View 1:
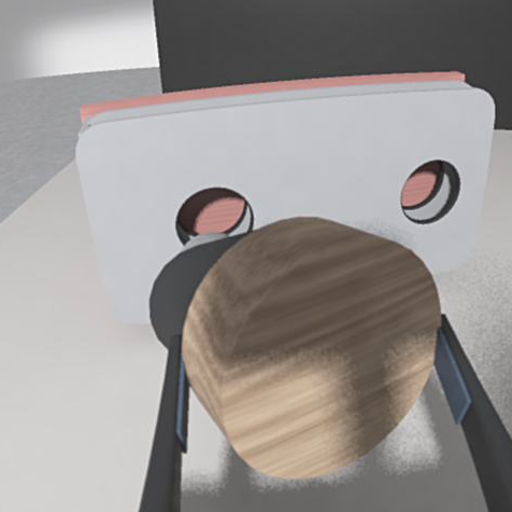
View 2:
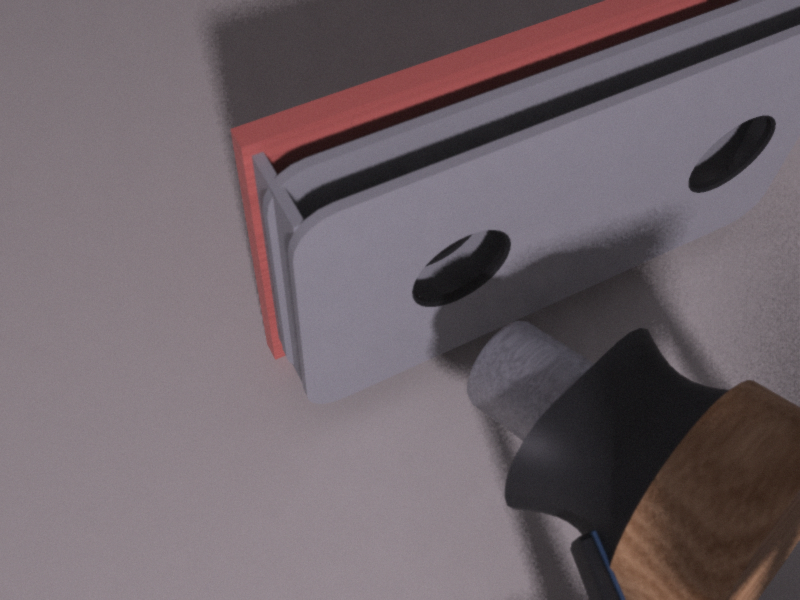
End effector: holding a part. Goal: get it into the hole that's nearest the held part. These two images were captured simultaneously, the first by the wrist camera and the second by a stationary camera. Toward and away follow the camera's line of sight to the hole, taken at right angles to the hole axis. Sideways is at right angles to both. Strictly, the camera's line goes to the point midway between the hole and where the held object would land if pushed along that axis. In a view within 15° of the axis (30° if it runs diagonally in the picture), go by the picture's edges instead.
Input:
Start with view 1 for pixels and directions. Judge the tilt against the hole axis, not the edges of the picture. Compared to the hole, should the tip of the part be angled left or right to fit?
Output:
Right.

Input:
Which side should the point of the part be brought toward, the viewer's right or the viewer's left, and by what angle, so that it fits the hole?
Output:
The viewer's right, 18°

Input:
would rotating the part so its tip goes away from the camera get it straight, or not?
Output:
no

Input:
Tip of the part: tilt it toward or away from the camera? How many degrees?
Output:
Toward, 12°

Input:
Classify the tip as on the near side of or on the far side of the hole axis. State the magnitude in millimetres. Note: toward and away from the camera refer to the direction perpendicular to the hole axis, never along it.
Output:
0.1 mm to the far side

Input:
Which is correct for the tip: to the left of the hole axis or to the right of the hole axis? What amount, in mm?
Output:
5.9 mm left

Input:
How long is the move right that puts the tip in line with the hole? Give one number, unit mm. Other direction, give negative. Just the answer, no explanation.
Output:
5.9
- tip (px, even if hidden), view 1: [209, 267]
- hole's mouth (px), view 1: [215, 223]
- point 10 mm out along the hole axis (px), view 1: [218, 235]
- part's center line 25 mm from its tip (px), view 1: [239, 290]
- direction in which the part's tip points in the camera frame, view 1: [-0.43, -0.17, 0.89]
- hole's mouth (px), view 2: [462, 269]
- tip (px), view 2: [499, 362]
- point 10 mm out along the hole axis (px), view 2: [480, 296]
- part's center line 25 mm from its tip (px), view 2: [575, 413]
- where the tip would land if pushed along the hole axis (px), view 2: [443, 279]
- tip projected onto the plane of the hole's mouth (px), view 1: [200, 227]
